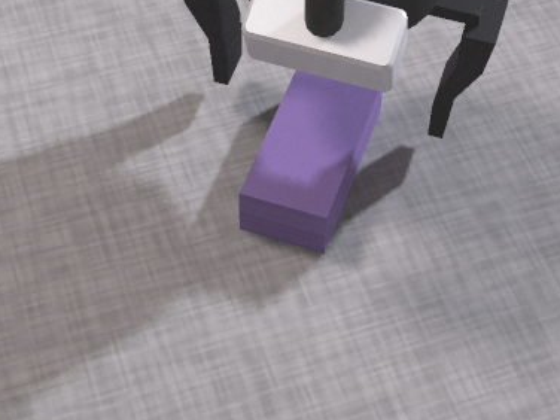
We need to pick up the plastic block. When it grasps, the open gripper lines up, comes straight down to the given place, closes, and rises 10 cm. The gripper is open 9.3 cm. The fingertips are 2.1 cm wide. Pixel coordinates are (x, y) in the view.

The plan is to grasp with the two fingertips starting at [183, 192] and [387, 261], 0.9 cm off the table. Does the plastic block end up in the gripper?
Yes.
